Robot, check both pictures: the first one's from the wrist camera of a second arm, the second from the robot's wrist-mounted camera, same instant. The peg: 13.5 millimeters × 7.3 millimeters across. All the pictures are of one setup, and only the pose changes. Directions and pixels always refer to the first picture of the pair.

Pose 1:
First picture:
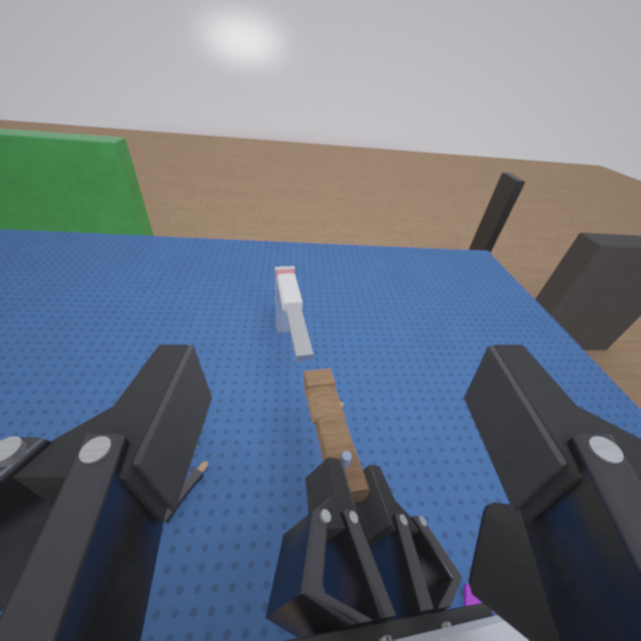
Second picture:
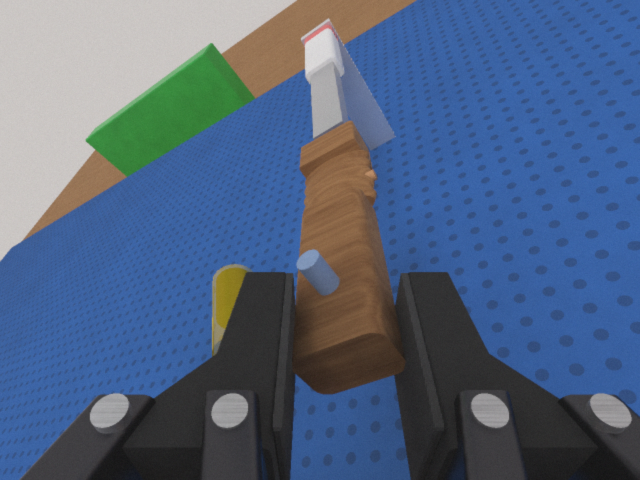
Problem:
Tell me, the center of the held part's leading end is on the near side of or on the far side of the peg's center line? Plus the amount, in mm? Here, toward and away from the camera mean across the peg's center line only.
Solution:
6 mm to the near side

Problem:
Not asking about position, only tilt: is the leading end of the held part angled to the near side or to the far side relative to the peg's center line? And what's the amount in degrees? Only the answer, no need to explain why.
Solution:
4° to the far side

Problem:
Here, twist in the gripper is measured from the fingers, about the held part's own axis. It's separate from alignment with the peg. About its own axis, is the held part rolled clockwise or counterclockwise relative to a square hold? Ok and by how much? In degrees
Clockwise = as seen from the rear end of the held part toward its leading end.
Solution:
31° counterclockwise

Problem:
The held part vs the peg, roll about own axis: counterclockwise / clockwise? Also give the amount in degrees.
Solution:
2° clockwise

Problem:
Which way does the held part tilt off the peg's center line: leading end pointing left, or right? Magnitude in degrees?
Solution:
1° left
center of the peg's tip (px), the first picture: [304, 358]
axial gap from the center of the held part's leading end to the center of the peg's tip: 24 mm

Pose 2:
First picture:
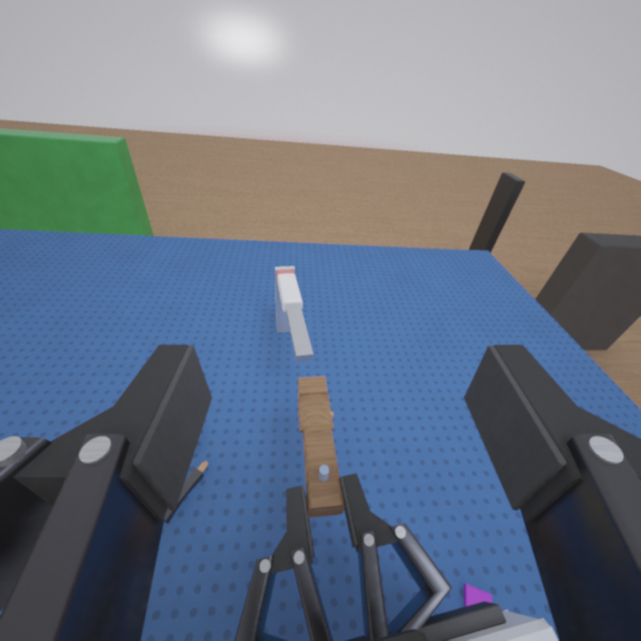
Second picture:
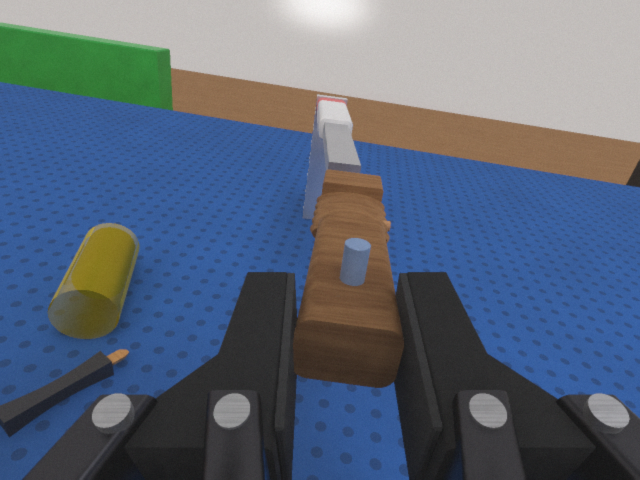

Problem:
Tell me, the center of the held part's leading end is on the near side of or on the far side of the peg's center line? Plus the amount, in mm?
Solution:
3 mm to the near side

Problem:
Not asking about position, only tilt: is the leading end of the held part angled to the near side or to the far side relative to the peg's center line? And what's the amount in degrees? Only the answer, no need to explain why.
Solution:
3° to the far side

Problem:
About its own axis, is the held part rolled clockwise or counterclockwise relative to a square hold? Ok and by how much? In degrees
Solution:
6° clockwise

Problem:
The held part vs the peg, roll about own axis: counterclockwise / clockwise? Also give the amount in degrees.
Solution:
1° counterclockwise

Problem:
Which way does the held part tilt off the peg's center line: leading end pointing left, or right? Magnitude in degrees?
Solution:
5° right
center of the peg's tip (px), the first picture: [304, 358]
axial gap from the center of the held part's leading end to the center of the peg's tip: 26 mm

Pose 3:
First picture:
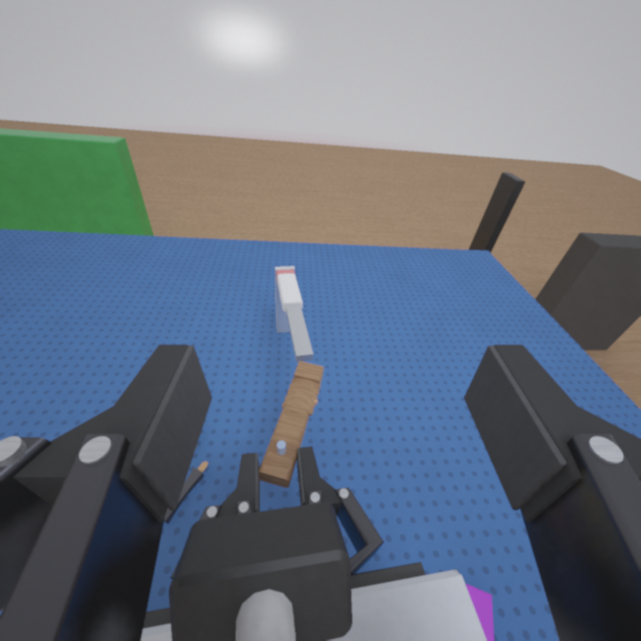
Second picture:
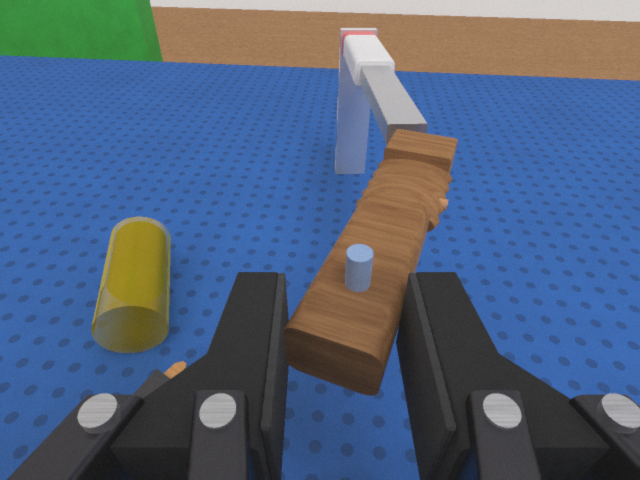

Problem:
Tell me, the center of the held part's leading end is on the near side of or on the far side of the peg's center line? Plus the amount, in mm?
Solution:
2 mm to the far side

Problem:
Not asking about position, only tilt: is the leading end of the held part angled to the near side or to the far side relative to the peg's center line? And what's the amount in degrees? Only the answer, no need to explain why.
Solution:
4° to the far side

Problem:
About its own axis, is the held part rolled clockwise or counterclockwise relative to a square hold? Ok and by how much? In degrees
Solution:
0°

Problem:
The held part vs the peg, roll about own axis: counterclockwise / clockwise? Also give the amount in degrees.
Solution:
1° counterclockwise

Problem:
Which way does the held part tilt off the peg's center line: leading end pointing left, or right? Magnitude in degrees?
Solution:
26° right
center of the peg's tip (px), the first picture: [304, 358]
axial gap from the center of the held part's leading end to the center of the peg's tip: 10 mm

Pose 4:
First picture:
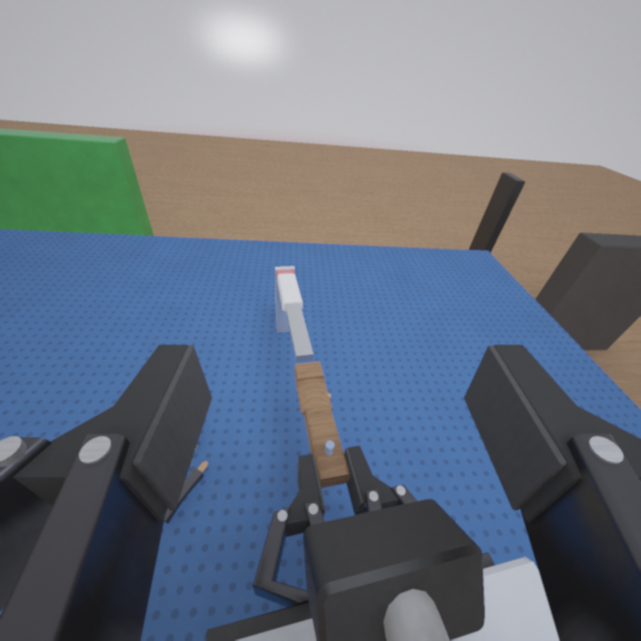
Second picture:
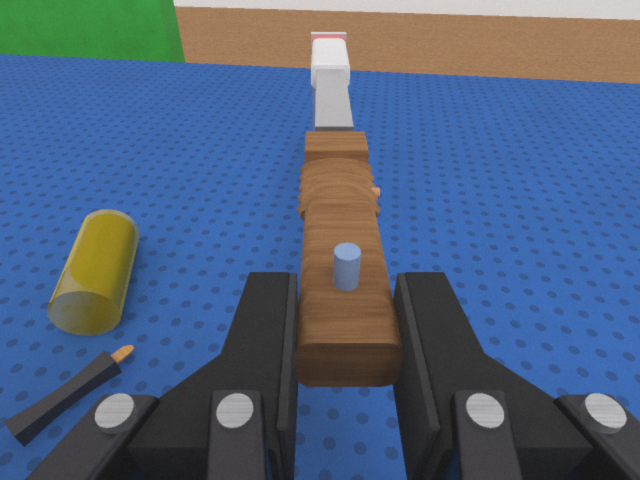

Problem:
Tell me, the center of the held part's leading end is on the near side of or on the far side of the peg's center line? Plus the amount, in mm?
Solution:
0 mm

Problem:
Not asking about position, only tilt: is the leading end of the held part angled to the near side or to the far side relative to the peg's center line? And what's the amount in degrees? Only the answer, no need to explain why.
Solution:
0°

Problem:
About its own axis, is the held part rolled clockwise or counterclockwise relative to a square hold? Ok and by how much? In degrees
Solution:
0°

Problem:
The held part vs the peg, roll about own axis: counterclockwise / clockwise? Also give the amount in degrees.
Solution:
0°

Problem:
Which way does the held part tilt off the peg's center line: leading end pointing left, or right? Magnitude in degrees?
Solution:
0°
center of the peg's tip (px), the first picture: [304, 358]
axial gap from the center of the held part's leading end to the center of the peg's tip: 10 mm

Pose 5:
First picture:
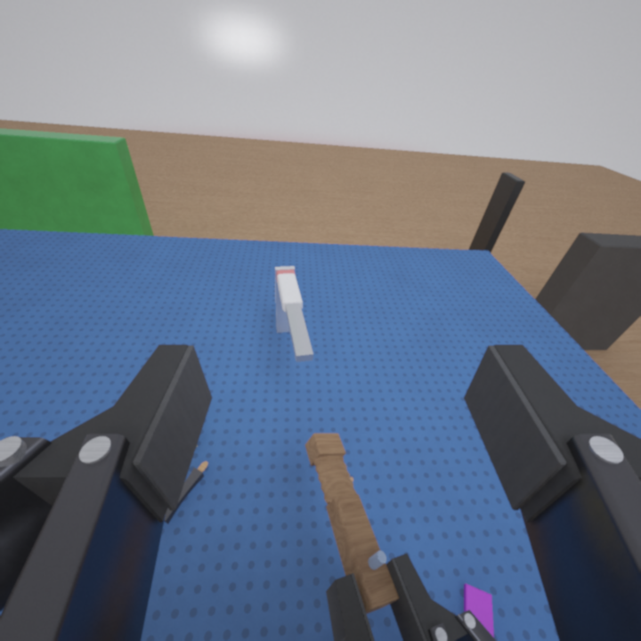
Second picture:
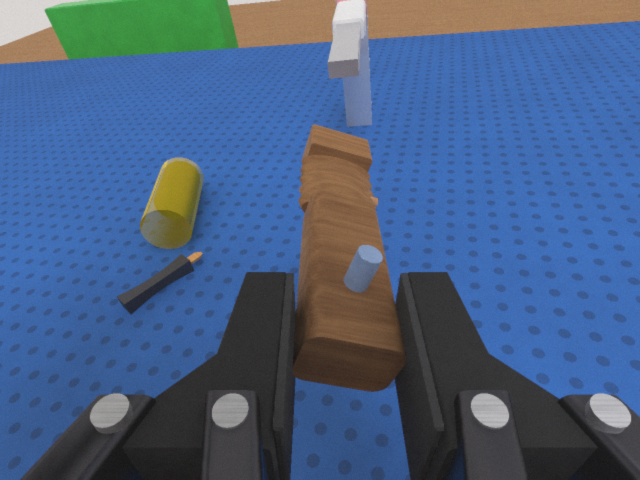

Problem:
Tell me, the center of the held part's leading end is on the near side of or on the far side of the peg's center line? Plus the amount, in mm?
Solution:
5 mm to the far side

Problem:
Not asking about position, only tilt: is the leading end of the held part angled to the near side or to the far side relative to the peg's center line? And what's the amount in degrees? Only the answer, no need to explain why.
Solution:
0°

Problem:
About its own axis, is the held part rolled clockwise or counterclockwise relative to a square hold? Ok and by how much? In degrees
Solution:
17° clockwise

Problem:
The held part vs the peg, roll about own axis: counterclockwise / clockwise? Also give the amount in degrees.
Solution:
24° clockwise

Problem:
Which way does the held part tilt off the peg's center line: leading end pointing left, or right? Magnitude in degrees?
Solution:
5° left
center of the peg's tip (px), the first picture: [304, 358]
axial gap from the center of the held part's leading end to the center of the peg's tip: 65 mm
